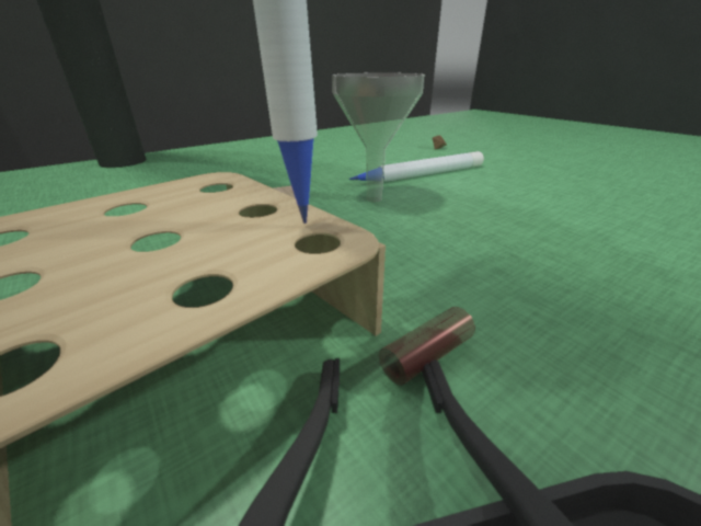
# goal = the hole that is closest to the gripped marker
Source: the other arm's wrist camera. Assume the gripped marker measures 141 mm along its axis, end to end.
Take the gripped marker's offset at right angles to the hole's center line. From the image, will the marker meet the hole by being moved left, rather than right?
No
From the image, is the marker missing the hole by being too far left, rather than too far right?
Yes
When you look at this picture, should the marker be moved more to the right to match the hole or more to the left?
right
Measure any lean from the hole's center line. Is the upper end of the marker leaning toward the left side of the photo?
Yes
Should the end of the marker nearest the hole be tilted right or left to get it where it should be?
left
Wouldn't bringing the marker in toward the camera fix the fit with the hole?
Yes
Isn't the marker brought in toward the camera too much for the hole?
No
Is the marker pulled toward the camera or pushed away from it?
pushed
